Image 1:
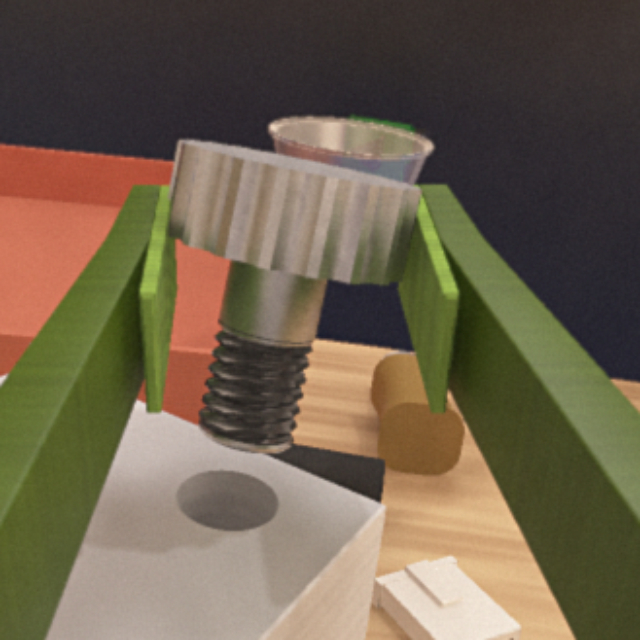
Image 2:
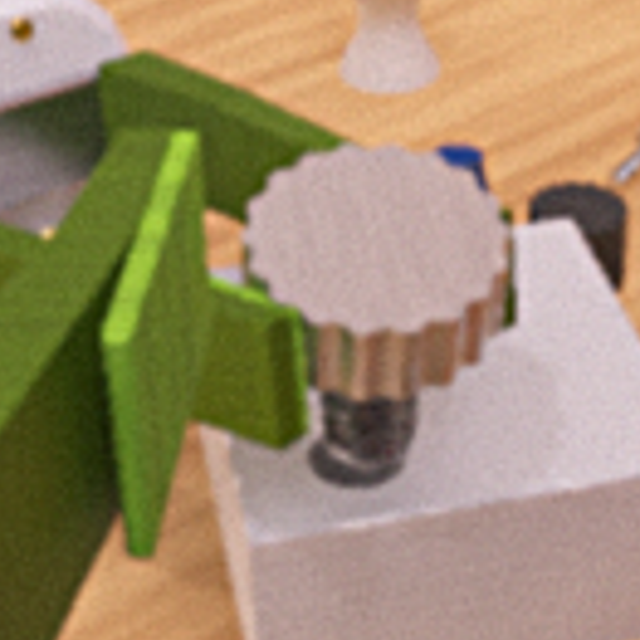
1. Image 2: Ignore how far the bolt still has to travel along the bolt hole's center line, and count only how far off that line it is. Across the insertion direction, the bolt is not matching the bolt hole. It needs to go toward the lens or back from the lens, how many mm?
Back from the lens, 4.3 mm.
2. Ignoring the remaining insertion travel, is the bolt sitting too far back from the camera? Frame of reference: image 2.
No.
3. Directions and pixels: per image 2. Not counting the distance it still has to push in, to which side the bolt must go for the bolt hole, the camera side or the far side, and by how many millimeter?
To the far side, 4.3 mm.
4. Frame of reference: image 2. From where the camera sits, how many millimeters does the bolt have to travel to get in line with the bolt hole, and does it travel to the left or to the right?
1.7 mm, to the left
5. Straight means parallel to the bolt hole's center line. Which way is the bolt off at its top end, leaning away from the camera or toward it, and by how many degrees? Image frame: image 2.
Toward the camera, 11°
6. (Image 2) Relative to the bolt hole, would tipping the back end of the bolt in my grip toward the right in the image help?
No
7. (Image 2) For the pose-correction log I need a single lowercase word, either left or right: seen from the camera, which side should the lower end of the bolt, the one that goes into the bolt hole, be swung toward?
right
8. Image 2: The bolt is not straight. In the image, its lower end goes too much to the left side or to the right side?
left
